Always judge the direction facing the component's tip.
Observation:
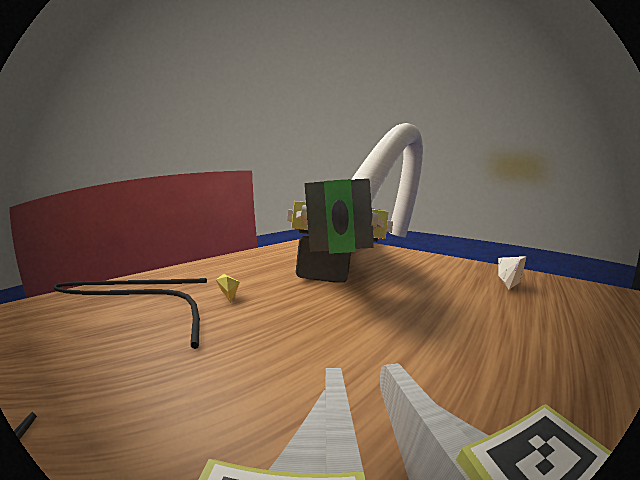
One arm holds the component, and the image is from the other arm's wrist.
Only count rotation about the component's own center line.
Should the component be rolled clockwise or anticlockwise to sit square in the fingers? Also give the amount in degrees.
Clockwise, 10°
